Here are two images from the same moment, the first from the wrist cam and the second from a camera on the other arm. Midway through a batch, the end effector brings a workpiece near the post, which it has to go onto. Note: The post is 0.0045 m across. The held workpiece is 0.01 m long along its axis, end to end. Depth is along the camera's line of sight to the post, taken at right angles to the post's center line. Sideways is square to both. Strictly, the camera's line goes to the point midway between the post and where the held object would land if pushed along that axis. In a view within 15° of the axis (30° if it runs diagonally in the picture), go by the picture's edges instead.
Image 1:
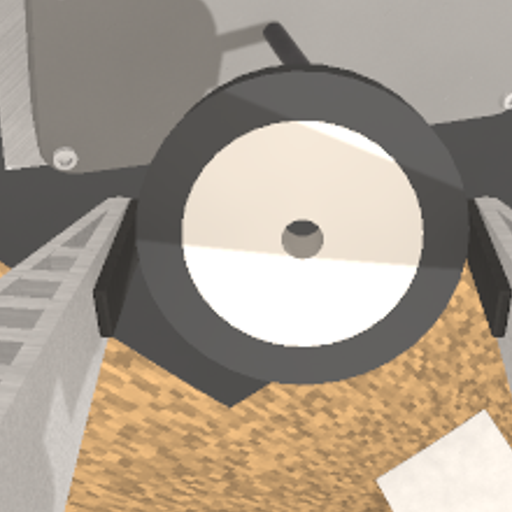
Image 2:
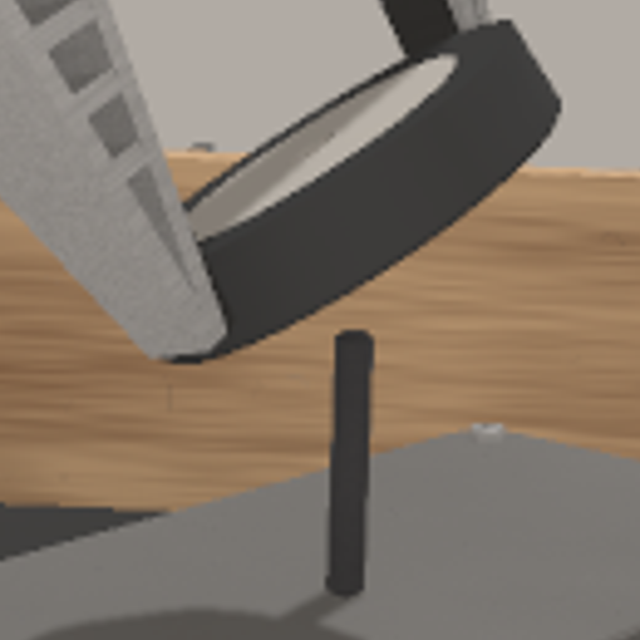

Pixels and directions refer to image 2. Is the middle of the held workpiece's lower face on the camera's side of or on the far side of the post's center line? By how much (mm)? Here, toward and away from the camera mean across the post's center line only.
14.1 mm to the camera's side
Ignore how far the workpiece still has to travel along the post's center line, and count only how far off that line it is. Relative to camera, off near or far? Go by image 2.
Near
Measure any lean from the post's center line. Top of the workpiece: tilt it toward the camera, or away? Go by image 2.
Away
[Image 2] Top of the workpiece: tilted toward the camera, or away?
Toward
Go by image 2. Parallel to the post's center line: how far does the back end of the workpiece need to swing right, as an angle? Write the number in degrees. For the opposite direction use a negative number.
34
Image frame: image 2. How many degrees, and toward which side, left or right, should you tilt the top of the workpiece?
34 degrees, right
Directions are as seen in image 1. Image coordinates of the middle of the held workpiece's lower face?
(302, 218)
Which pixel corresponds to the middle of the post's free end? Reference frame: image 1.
(334, 115)
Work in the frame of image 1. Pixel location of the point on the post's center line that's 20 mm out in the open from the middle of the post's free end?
(386, 187)
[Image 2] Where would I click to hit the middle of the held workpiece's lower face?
(362, 230)
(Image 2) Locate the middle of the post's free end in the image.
(354, 331)
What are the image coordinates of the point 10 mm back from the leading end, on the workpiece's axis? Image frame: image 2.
(312, 152)
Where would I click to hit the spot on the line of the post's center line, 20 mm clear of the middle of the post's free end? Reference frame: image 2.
(361, 159)
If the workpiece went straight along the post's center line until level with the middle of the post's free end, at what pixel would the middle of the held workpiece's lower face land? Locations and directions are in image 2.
(357, 358)
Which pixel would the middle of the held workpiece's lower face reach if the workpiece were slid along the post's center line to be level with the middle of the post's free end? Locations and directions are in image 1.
(272, 165)
